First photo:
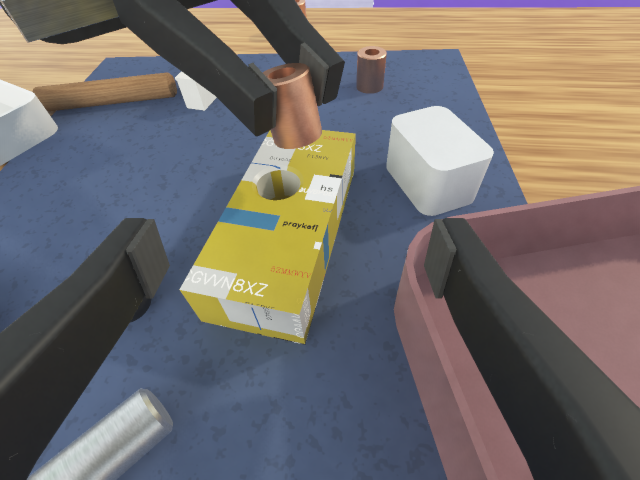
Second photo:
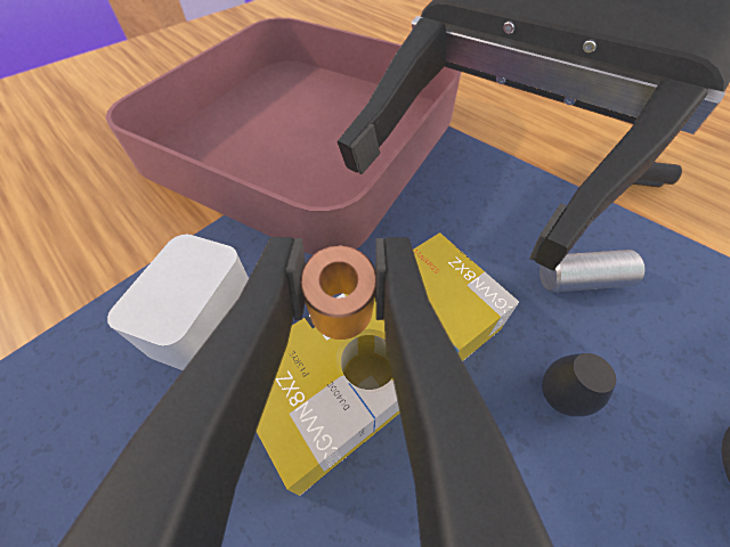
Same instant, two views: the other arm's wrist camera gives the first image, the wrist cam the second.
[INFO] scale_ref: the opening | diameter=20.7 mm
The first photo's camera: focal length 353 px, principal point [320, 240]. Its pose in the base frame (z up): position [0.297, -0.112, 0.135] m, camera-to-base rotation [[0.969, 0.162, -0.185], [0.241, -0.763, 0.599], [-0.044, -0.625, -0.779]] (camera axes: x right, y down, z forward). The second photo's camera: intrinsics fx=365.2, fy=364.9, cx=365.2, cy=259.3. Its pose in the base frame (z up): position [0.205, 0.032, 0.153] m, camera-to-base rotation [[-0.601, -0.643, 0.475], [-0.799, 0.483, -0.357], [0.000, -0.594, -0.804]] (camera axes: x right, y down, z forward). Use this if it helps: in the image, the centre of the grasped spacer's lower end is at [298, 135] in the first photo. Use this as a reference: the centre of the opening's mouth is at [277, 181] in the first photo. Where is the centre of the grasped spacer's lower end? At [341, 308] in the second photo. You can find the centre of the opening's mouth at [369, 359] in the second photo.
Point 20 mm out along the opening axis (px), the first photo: [271, 145]
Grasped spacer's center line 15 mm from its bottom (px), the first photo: [288, 99]
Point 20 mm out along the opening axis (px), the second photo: [369, 335]
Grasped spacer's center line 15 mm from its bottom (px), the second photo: [339, 292]
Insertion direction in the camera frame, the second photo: [0.00, 0.59, 0.80]
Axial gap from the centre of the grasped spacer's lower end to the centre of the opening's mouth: 24 mm
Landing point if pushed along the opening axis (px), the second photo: [344, 340]
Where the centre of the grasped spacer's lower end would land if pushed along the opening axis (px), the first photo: [302, 181]

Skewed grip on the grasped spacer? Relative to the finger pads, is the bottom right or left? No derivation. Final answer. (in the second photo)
Left

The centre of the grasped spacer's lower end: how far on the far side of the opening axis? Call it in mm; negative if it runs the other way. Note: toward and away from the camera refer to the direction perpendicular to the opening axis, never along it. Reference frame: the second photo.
+8

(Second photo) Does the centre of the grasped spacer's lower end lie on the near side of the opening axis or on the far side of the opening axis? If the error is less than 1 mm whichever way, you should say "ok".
Far side

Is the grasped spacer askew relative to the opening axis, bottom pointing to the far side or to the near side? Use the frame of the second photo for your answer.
Far side

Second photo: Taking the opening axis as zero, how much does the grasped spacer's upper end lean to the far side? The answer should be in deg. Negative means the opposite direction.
-11

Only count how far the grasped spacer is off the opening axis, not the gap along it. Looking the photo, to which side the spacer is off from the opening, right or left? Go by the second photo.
Left

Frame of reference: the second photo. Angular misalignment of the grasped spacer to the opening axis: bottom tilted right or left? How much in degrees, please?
Left, 1°

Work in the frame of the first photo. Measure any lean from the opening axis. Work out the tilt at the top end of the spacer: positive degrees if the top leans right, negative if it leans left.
-7°

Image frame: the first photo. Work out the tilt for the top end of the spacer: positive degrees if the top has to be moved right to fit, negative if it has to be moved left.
+7°

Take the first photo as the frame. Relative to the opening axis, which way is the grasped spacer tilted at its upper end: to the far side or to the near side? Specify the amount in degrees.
Far side, 9°

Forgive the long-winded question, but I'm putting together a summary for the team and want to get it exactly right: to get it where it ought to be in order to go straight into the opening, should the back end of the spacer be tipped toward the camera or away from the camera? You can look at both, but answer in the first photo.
Toward
